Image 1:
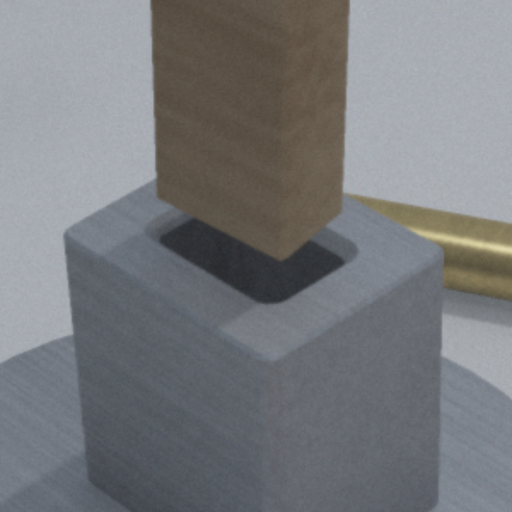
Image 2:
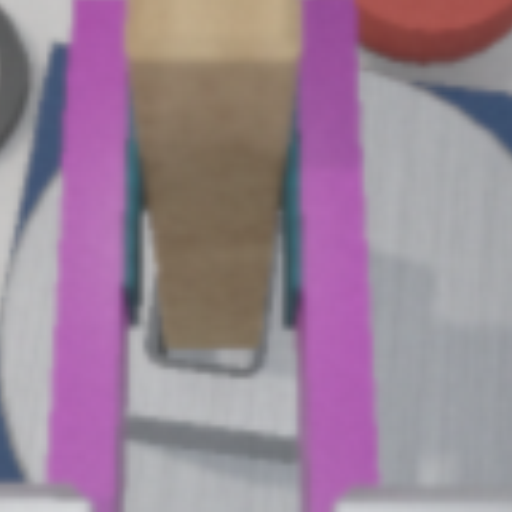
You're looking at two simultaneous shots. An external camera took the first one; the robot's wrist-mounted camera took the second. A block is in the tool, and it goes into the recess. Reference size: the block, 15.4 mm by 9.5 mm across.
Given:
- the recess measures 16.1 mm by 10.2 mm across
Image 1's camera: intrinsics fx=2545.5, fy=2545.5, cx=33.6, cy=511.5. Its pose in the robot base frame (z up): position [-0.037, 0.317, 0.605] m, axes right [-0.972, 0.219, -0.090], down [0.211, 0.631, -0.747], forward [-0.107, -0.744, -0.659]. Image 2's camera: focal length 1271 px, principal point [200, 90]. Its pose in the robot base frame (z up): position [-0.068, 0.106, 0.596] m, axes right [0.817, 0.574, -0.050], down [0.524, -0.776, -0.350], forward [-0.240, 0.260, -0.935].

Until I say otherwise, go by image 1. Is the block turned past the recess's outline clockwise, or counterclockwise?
counterclockwise
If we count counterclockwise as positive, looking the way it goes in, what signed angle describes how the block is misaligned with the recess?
8°
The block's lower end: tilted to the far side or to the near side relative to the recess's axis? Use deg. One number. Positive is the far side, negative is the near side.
+5
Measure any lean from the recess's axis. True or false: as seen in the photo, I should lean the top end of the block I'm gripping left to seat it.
True
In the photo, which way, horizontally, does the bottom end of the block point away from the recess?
Left
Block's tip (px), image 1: [248, 210]
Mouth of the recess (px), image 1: [250, 239]
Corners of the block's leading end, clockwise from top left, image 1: [165, 202], [218, 161], [332, 218], [280, 261]
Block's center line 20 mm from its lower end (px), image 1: [249, 34]
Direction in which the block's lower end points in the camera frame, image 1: [0.06, 0.69, 0.72]
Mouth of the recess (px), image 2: [213, 284]
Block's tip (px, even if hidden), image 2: [212, 277]
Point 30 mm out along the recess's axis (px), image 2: [199, 209]
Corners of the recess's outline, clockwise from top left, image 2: [177, 204], [271, 216], [252, 367], [154, 354]
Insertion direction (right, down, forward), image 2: [0.05, 0.35, 0.94]
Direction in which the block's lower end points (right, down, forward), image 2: [0.01, 0.42, 0.91]
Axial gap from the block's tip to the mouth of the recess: 3.4 mm
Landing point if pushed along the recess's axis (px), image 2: [214, 284]
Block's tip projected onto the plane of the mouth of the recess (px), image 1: [250, 240]
